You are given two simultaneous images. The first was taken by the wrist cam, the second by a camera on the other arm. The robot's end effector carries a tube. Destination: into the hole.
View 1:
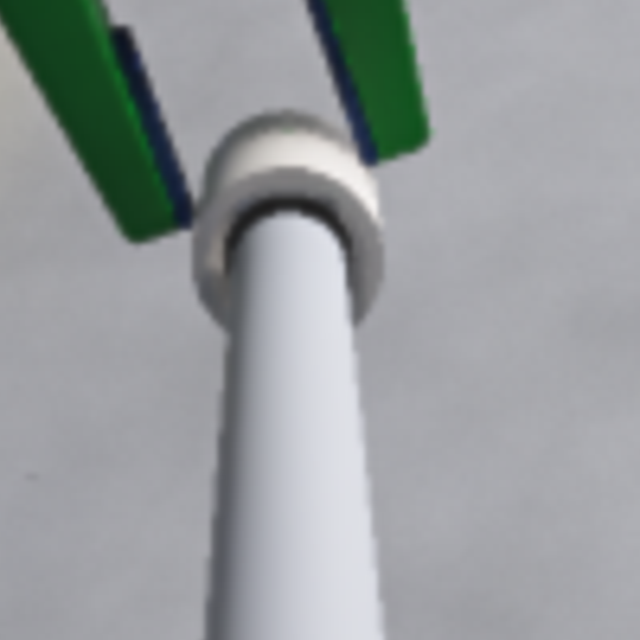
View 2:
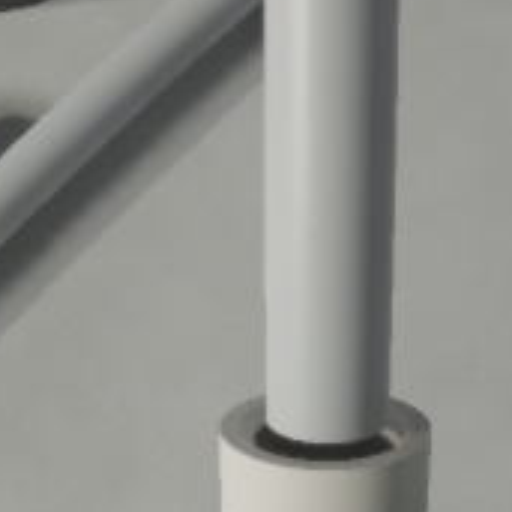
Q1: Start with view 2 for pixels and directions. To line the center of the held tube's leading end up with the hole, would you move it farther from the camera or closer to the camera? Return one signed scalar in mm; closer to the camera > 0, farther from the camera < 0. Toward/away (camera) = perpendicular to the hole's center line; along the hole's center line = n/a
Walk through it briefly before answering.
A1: View 2: tip at (327, 418), hole at (325, 425)
View 1: tip at (288, 269), hole at (287, 261)
Let g be the gap along the axis, d the offset away from view 2's camera, and s the offset to the right in view 2
s ≈ 0.2 mm
In view 2 it looks 0.6 mm out along the axis: 0.92 g + 0.39 d = 0.6
In view 1 it looks 0.8 mm out along the axis: 0.26 g + 0.91 d + 0.31 s = 0.8
Solving: g = 0.4 mm, d = 0.7 mm
Answer: 0.7

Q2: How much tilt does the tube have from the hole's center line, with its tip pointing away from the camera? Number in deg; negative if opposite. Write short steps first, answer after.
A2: If it were straight, the tube would be seen about 68° from end-on
It's seen about 68° from end-on
Its back end leans 68 - 68 = 0°
Answer: 0

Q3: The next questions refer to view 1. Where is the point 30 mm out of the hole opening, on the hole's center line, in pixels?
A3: (288, 354)

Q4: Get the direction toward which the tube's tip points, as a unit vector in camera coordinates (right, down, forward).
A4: [-0.01, -0.31, 0.95]

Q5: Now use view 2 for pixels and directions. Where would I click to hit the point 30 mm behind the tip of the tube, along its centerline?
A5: (331, 80)

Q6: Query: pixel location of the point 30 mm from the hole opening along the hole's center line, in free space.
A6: (329, 85)

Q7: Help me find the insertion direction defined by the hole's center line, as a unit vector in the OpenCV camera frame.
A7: [-0.01, 0.96, 0.27]

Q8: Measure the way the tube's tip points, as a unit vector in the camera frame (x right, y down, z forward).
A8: [-0.01, 0.96, 0.27]

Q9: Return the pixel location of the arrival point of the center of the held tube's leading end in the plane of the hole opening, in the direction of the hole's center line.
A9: (327, 422)

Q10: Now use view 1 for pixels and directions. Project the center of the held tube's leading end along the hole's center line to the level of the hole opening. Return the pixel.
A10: (288, 268)
